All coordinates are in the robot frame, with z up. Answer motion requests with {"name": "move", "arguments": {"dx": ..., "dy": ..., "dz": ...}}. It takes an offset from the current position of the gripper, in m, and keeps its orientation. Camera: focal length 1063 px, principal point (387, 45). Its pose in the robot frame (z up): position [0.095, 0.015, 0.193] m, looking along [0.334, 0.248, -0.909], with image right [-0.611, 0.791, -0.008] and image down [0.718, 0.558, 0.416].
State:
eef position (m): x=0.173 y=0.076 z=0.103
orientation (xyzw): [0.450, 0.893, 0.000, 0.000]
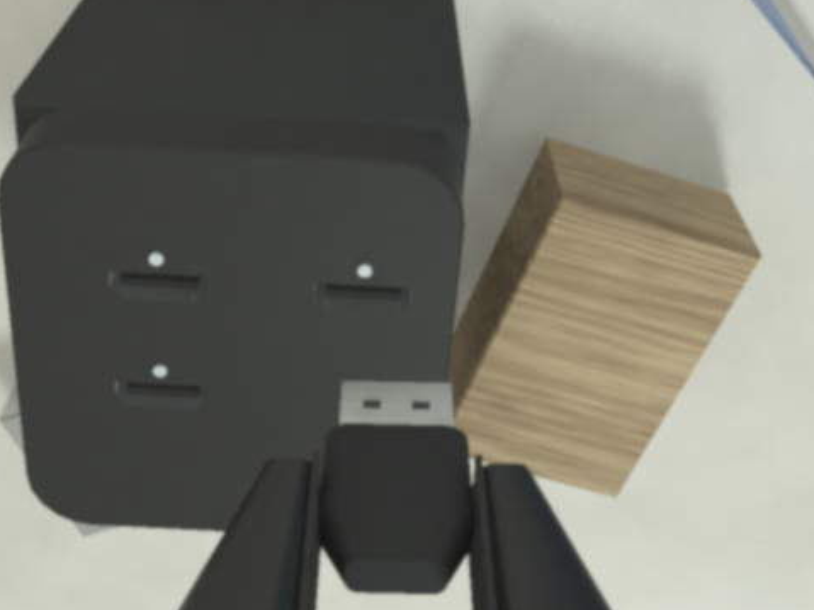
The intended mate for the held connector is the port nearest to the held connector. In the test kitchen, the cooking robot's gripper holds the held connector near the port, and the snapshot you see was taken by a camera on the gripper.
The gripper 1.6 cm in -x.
{"name": "move", "arguments": {"dx": -0.016, "dy": 0.000, "dz": 0.000}}

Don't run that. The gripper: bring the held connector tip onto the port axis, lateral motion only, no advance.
{"name": "move", "arguments": {"dx": 0.003, "dy": -0.004, "dz": 0.000}}
